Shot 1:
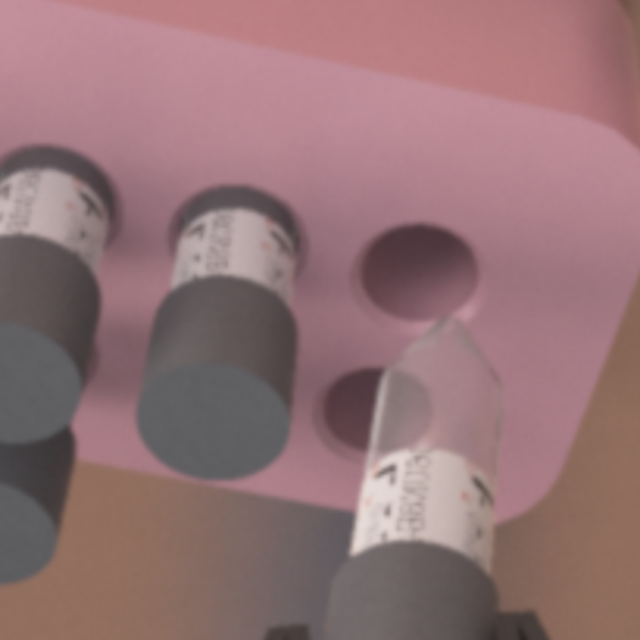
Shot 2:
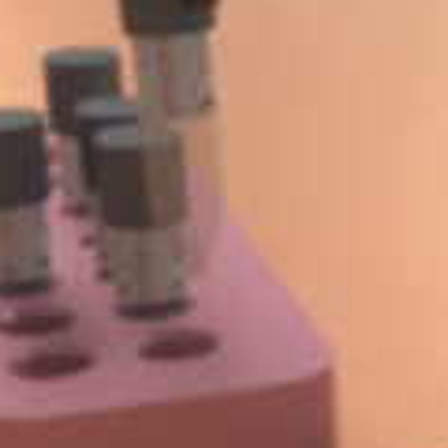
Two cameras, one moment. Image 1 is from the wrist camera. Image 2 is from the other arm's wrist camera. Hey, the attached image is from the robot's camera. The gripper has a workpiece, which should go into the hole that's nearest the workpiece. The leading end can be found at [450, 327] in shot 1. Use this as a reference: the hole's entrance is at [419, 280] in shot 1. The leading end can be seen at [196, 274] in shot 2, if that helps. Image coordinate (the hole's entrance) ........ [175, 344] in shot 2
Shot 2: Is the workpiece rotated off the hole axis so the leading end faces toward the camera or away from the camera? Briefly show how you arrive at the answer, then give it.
Leading end at [196, 274]
30 mm back along its center line: [172, 60]
If it were straight, that would be at [180, 63]
The difference has a component of 3.9 px away from the camera
At about 1.76 px/mm, that's 3.9 / 1.76 = 2.2 mm
Its rear end leans asin(2.2 / 30) = 4° that way, so its leading end points toward the camera
Final answer: toward

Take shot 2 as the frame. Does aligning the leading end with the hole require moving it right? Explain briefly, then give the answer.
Leading end at [196, 274], hole at [175, 344]
Gap along the axis ≈ 10.9 mm
Pushed straight in, it lands at [201, 346]
Its miss has a component of 25.8 px right
Scale that way ≈ 7.11 px/mm
Offset = 25.8 / 7.11 = 3.6 mm
Final answer: no

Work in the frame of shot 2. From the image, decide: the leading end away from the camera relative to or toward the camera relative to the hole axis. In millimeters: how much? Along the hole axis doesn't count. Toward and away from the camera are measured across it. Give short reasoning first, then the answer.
Shot 2: leading end at [196, 274], hole at [175, 344]
Shot 1: leading end at [450, 327], hole at [419, 280]
Let g be the gap along the axis, d the offset away from shot 2's camera, and s the offset to the right in shot 2
s ≈ 3.6 mm
In shot 2 it looks 9.6 mm out along the axis: 0.93 g + 0.36 d = 9.6
In shot 1 it looks 2.8 mm across the axis (right is positive): -0.92 d + 0.4 s = 2.8
Solving: g = 10.9 mm, d = -1.5 mm
Final answer: toward, 1.5 mm
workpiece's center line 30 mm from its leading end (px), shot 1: [420, 561]
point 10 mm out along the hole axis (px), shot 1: [418, 345]
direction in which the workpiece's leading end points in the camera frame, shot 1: [0.11, -0.66, 0.74]
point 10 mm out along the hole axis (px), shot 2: [170, 278]
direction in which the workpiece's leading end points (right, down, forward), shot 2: [0.06, 0.95, 0.30]
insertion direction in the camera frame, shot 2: [0.01, 0.93, 0.36]
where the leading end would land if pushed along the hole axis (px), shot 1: [450, 257]

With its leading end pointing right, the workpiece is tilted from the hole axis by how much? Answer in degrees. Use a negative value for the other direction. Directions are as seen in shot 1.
5

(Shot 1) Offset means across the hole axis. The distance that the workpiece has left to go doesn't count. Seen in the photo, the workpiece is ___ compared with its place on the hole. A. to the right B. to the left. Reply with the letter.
A
